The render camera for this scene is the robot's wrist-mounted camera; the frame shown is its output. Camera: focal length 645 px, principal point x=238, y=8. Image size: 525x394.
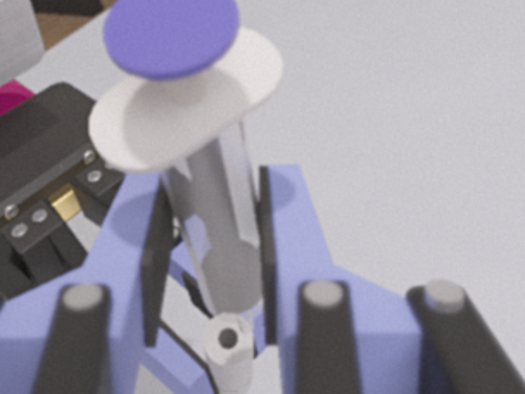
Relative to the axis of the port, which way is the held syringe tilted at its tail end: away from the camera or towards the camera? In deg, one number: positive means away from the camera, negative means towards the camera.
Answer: +0.9

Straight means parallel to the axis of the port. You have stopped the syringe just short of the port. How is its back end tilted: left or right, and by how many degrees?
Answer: Left, 5.2°

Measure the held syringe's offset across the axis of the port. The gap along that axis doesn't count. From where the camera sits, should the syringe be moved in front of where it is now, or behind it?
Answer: behind

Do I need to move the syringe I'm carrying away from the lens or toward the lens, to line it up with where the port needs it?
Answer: I need to move it away from the lens.

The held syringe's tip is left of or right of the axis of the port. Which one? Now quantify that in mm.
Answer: 4.8 mm right

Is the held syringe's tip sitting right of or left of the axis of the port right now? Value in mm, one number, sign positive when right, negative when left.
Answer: +4.8

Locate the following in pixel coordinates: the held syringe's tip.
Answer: x=246, y=326

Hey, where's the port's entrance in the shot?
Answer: x=228, y=338

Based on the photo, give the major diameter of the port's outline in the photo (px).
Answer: 22

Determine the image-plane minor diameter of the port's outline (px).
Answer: 21

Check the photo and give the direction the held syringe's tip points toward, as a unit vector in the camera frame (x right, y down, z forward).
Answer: [0.10, 0.72, 0.68]

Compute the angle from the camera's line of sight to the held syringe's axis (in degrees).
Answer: 21.0

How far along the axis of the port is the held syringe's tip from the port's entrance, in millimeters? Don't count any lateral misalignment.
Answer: 11.1 mm

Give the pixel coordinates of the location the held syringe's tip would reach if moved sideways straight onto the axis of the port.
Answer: x=227, y=322

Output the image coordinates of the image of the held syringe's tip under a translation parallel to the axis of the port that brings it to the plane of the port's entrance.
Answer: x=246, y=342
